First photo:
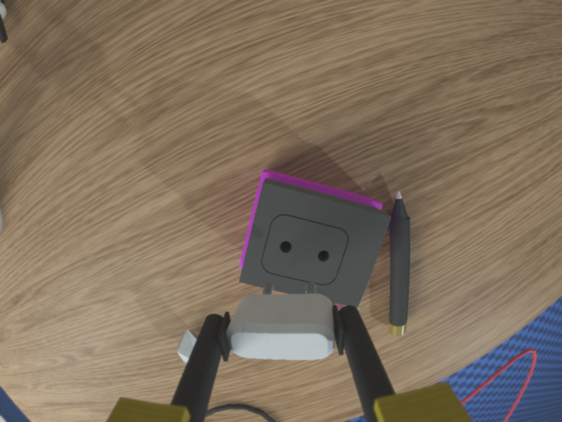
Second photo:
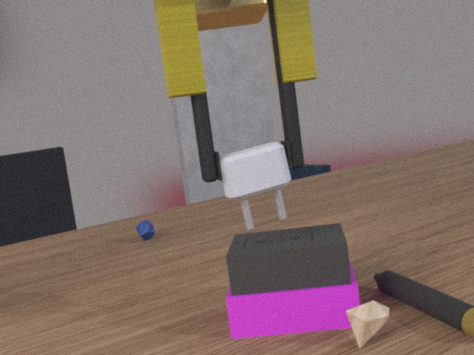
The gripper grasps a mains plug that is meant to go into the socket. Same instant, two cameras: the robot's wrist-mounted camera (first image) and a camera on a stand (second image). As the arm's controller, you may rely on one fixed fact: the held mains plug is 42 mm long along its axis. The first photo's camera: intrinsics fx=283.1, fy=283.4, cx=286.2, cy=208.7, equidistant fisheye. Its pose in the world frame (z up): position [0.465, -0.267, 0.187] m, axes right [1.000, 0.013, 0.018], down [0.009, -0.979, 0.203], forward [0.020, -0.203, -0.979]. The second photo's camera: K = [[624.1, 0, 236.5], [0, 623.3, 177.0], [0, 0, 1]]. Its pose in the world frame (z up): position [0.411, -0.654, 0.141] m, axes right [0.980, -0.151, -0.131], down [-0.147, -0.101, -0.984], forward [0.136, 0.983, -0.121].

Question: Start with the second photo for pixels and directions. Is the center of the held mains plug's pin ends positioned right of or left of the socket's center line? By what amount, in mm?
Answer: 5.0 mm left
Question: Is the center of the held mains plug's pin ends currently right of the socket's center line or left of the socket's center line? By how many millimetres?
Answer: 5.0 mm left
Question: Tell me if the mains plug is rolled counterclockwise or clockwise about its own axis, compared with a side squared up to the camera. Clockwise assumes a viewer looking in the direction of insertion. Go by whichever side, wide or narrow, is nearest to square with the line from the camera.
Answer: Counterclockwise
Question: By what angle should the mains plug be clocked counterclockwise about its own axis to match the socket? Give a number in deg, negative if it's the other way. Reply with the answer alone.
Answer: -19
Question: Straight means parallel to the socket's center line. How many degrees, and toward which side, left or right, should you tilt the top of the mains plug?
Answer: 6 degrees, right
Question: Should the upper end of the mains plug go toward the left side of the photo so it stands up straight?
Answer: No
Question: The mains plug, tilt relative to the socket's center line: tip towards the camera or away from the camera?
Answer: Away
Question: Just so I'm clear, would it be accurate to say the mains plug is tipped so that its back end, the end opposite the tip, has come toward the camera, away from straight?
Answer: Yes
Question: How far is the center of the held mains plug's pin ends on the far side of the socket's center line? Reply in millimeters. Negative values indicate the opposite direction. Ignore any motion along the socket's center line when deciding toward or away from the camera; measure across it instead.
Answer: -13.2
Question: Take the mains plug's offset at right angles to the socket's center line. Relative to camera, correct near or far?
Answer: Far
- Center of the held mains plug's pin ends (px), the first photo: x=290, y=285
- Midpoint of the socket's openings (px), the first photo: x=305, y=251
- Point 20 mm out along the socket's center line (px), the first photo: x=308, y=268
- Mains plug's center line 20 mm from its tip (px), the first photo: x=285, y=310
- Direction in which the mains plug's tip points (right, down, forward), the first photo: [0.10, -0.24, 0.97]
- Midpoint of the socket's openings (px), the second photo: x=278, y=239
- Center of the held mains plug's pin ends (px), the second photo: x=267, y=224
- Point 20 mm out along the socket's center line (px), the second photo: x=274, y=205
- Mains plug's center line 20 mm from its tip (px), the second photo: x=258, y=189
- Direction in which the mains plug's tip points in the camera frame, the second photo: [0.24, 0.96, 0.17]
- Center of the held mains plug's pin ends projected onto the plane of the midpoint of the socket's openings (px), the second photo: x=270, y=246
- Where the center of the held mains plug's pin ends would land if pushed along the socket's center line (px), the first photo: x=289, y=274
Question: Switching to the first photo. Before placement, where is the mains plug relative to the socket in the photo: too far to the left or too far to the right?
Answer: It's too far to the left.
